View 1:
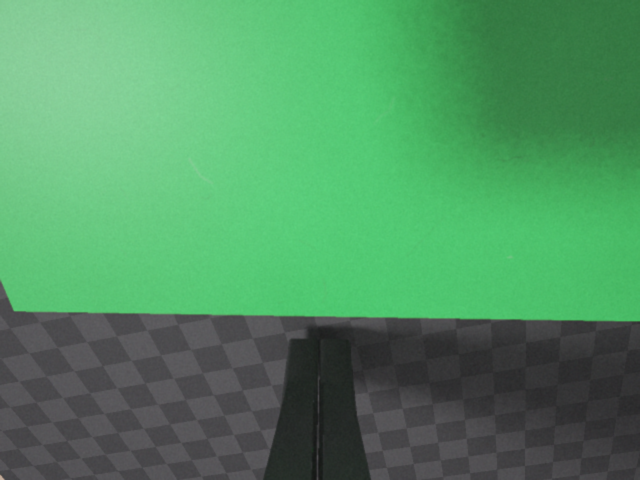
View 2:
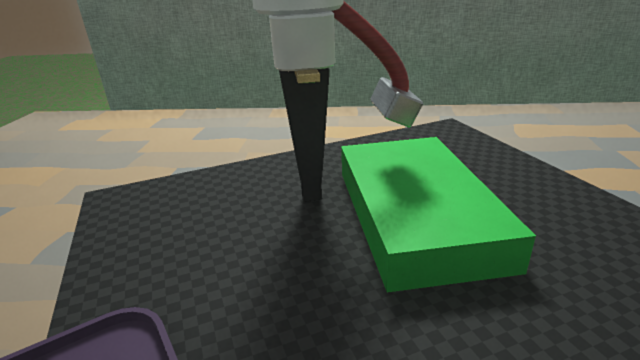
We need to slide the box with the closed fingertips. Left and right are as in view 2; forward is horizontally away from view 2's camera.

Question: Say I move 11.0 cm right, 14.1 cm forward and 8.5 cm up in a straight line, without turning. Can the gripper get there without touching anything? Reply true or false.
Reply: false
